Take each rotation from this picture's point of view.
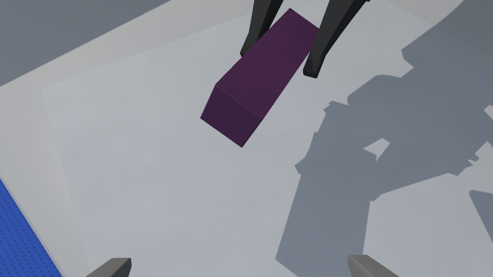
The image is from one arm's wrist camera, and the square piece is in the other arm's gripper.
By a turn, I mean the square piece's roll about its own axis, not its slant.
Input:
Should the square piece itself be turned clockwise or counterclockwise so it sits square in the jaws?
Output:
counterclockwise
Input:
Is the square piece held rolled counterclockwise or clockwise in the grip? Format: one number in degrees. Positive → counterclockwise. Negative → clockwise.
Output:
-24
